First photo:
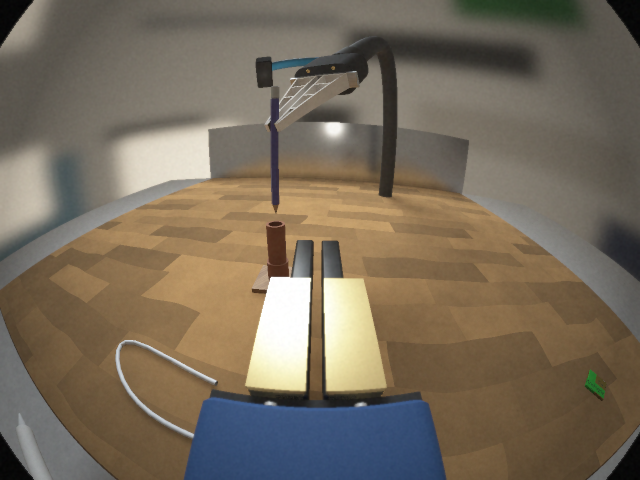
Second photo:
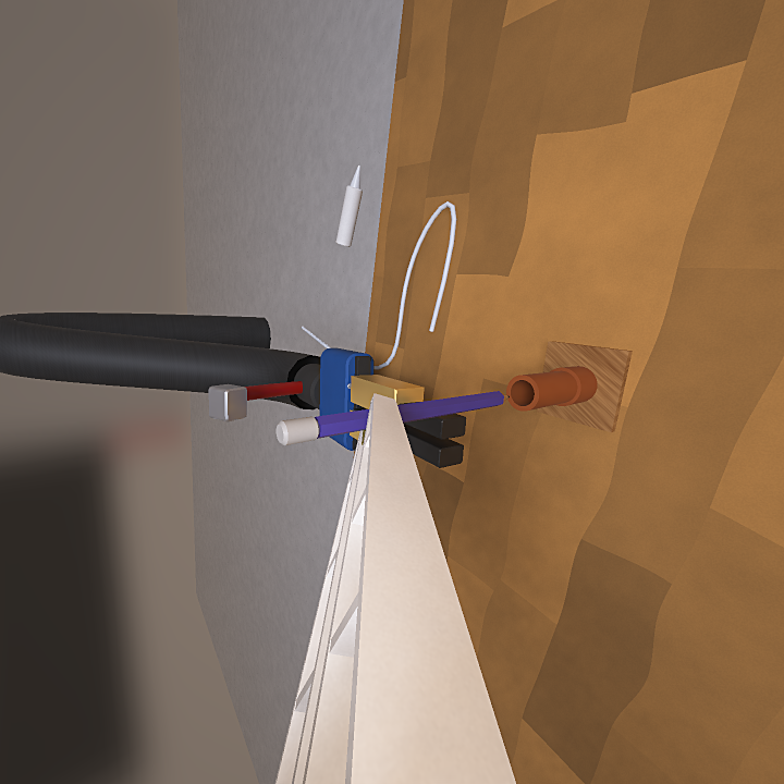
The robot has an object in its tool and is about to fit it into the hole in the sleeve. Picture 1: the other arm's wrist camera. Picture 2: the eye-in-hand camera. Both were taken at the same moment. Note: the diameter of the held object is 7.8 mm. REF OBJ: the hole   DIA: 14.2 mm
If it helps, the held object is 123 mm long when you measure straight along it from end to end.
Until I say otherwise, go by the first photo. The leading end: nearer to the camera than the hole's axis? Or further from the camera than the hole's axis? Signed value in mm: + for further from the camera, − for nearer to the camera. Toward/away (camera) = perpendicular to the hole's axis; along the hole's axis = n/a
-1
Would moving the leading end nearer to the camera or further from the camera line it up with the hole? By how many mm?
further, 1 mm
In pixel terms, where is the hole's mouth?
[275, 223]
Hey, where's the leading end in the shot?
[275, 213]
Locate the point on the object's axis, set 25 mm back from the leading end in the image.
[275, 188]
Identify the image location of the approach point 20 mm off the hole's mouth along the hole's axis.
[274, 204]
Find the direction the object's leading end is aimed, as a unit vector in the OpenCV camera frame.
[-0.03, 0.91, 0.41]
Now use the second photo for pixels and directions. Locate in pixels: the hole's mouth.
[522, 393]
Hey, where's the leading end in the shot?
[509, 396]
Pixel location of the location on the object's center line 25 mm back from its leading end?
[478, 401]
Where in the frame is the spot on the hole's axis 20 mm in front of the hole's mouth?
[499, 396]
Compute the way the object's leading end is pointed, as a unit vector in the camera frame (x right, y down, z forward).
[0.78, -0.09, 0.62]
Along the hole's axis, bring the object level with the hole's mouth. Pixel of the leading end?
[521, 394]
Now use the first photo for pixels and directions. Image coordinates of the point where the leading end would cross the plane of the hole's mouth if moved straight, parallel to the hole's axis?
[276, 224]
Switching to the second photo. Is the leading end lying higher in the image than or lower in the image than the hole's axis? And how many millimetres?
lower, 1 mm
